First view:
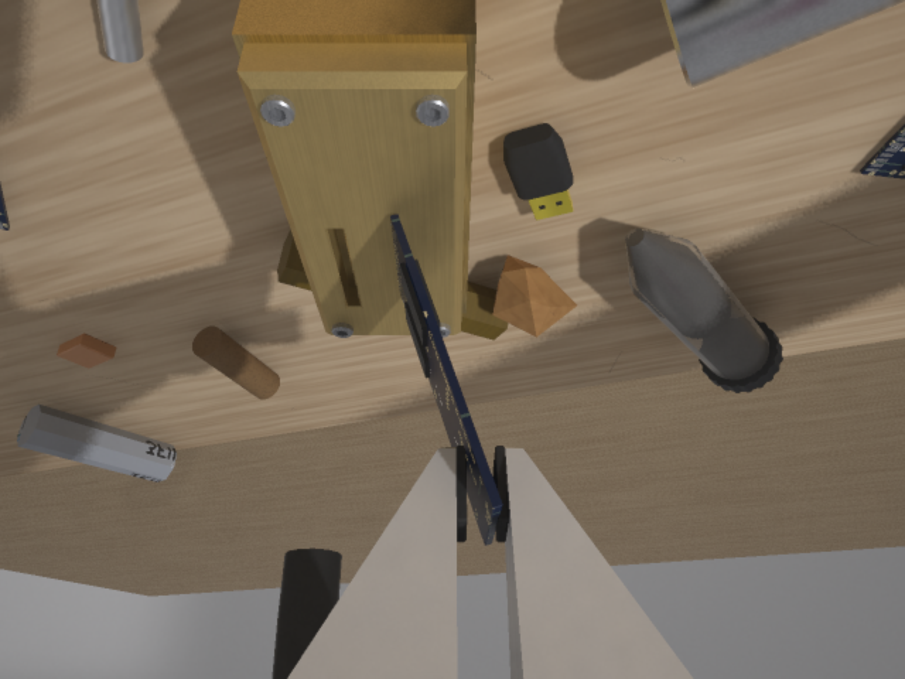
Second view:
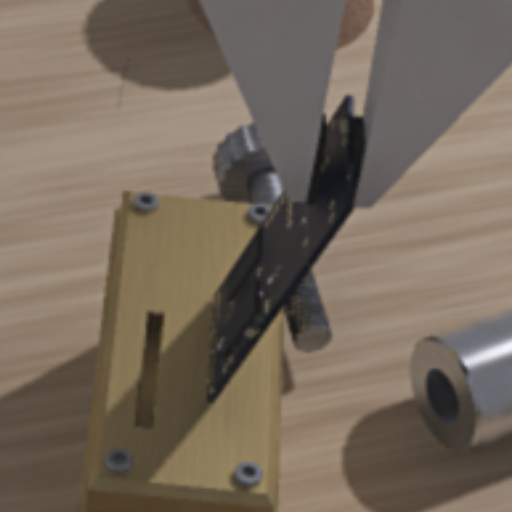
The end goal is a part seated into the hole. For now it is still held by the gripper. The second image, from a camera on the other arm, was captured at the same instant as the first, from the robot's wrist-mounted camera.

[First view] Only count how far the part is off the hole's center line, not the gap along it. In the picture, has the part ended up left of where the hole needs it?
No
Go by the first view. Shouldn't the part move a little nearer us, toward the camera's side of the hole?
No
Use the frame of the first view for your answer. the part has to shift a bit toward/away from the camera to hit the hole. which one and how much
away, 8.2 mm
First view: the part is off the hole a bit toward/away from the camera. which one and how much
toward, 8.2 mm
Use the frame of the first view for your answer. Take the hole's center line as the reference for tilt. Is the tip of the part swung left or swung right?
It's swung left.
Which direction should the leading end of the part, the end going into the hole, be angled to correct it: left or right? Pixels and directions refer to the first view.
right
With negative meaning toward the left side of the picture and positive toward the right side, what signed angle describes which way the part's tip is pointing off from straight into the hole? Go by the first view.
-18°
